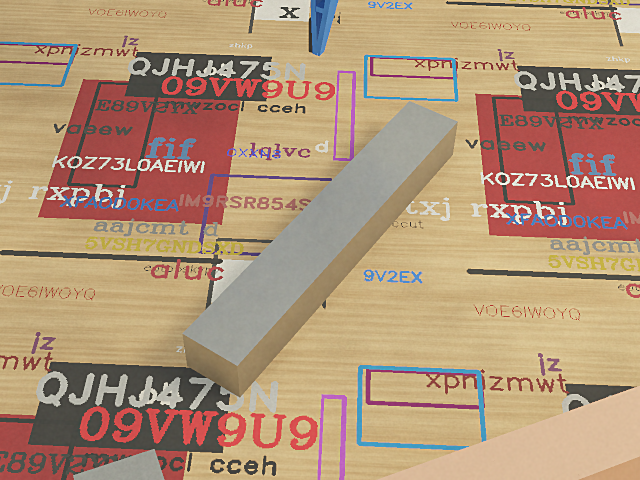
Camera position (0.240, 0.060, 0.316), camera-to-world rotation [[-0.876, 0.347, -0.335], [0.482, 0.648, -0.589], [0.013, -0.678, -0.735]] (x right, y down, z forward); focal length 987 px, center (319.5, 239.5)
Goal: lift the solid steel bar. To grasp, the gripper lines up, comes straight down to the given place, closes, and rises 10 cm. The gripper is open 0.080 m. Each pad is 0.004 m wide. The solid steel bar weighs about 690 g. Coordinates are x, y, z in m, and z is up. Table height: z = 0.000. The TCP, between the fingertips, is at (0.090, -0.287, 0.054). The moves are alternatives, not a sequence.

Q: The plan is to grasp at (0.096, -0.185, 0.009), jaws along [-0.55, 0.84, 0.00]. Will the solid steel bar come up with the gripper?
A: Yes

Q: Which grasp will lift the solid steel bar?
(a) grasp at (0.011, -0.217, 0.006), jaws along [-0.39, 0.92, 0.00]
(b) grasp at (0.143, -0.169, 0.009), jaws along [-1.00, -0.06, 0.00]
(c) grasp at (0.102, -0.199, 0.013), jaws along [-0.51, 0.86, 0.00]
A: (c)

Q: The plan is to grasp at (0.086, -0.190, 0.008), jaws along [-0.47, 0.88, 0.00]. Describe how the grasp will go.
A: It's held firmly, and lifts cleanly.

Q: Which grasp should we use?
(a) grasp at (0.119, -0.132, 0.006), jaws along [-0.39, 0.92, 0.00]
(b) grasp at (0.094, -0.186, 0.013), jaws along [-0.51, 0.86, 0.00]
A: (b)

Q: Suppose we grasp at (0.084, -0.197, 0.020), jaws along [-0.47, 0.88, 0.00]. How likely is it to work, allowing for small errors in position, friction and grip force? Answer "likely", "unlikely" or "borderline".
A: borderline

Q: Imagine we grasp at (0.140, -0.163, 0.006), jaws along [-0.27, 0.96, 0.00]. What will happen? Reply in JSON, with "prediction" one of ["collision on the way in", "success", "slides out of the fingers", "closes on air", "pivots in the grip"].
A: {"prediction": "pivots in the grip"}
